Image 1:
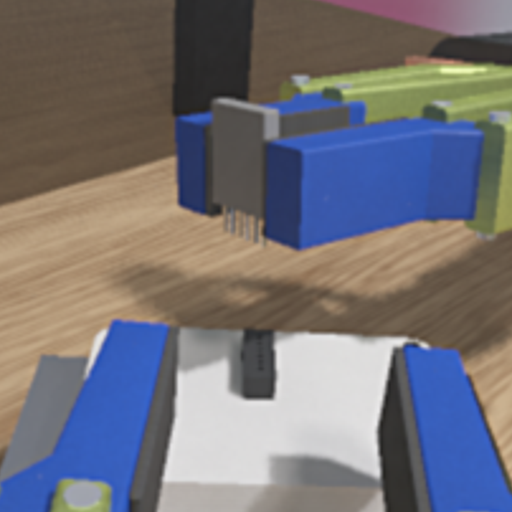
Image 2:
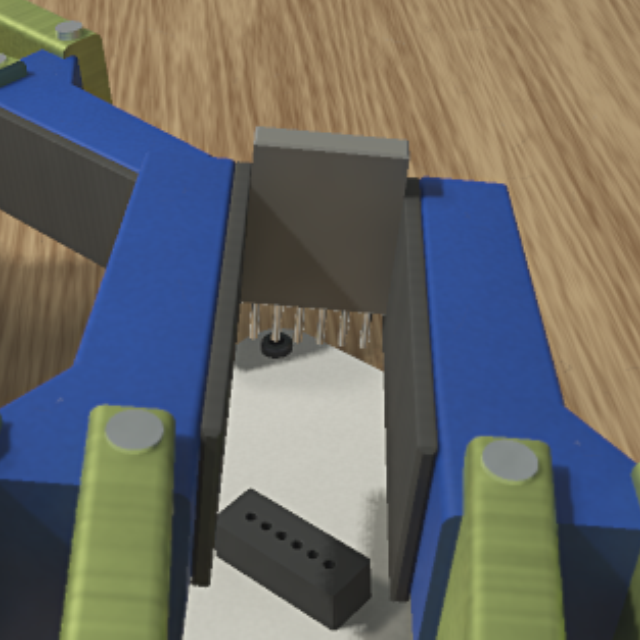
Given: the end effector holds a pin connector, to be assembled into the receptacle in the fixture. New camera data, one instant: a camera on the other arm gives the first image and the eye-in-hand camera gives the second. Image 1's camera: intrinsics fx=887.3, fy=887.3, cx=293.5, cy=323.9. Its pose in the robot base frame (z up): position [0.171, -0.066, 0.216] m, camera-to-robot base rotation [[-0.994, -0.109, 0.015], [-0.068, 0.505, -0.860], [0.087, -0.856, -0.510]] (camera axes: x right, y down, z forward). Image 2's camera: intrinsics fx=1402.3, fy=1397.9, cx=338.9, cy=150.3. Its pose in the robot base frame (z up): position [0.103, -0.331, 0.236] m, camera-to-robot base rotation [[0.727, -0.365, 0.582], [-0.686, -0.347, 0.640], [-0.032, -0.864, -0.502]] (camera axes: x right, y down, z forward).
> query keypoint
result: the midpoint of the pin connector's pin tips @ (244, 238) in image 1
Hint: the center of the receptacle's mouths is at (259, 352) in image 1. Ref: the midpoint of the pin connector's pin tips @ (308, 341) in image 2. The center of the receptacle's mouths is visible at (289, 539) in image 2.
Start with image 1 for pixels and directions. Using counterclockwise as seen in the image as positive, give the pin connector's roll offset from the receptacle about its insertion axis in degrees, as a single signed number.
39.4
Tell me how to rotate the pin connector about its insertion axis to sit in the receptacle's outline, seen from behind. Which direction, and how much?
Clockwise, 39.4 degrees
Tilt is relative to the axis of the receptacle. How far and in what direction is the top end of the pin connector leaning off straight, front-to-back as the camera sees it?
7.2° away from the camera
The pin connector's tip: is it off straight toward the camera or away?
Toward, by 7.2°.
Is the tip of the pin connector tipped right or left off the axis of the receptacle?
right
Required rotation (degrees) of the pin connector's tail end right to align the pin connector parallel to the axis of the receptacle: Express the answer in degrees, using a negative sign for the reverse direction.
+3.5
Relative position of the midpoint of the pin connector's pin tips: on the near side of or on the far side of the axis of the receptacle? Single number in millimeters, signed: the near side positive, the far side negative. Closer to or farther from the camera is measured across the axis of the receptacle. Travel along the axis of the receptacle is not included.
0
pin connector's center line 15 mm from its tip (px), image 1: (244, 167)
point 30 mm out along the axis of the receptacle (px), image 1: (269, 230)
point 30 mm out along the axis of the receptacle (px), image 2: (276, 345)
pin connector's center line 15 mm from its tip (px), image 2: (321, 235)
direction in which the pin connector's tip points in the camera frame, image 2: [-0.10, 0.84, 0.53]
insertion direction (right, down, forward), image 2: [0.03, 0.86, 0.50]
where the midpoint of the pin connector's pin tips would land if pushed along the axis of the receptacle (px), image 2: (318, 517)
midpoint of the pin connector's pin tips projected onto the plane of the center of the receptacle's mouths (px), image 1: (237, 350)
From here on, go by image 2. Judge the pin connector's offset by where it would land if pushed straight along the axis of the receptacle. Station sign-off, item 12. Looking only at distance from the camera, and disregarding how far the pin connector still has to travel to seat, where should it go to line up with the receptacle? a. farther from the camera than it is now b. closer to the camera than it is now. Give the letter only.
b
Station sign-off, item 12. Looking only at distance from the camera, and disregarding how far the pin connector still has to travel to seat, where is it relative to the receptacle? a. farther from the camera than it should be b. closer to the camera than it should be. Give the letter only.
a
